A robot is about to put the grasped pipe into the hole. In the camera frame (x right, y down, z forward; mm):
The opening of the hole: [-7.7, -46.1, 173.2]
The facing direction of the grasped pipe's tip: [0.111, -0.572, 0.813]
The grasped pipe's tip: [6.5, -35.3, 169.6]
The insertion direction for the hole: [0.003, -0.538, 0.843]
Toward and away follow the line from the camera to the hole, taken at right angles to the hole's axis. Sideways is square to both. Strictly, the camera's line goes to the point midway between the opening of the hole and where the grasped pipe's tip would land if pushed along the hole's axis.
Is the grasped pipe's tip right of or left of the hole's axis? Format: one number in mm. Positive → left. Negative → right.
-14
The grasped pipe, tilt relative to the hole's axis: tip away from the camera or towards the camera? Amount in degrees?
3 deg towards
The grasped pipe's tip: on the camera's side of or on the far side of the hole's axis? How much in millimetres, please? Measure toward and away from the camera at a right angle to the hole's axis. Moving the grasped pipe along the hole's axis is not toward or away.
7 mm to the far side
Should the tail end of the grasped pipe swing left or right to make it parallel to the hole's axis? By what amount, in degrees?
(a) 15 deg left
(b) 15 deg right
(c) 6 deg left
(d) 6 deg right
d
